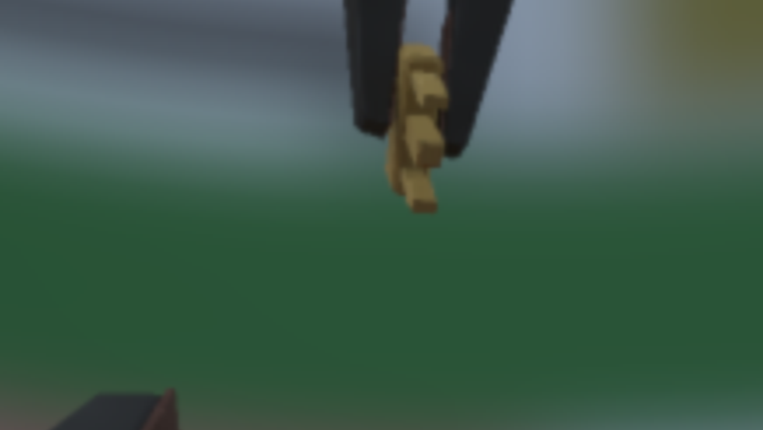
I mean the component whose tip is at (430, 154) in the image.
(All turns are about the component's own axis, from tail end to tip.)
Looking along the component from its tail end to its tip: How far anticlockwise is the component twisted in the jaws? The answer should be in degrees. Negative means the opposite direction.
-12
